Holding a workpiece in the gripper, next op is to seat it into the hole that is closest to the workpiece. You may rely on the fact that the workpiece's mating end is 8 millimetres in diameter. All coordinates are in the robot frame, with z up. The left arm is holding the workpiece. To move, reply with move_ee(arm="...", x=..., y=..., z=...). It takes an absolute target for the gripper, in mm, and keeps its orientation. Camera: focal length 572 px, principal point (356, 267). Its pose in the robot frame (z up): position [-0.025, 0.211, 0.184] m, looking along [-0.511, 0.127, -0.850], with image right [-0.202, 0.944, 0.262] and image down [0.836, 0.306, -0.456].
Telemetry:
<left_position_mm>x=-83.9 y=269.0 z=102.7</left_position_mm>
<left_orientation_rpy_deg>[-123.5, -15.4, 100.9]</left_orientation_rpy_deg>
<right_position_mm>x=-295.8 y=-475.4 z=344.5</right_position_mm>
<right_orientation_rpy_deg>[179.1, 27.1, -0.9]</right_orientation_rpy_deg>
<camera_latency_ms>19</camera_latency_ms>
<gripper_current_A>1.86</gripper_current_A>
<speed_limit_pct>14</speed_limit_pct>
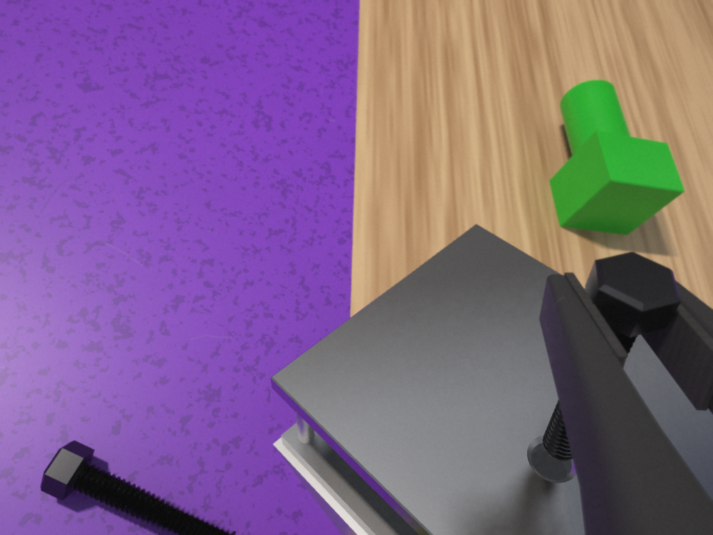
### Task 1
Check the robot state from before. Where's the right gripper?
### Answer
x=-295.8 y=-475.4 z=344.5
